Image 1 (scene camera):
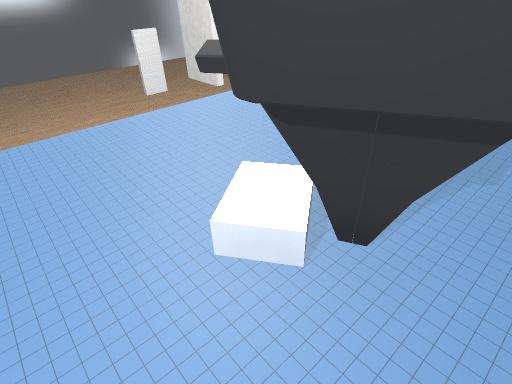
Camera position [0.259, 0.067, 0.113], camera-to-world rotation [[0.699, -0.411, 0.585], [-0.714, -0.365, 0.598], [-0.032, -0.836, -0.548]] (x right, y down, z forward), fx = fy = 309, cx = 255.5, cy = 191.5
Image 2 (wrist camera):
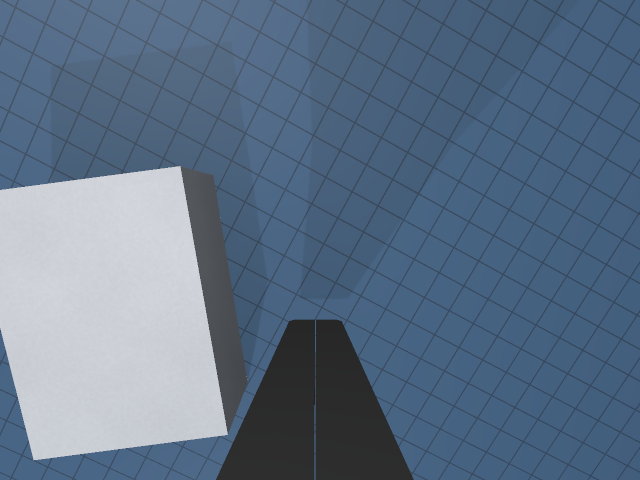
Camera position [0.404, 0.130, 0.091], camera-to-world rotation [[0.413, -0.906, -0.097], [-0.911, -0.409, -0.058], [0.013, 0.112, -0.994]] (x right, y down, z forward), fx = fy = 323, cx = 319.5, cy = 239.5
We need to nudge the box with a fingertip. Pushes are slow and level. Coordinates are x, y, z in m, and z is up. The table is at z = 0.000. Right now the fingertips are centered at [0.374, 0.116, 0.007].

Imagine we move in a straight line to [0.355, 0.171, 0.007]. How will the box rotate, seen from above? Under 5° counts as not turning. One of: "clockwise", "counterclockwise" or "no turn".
clockwise

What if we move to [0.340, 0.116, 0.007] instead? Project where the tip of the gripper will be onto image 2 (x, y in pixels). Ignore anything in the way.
[265, 436]
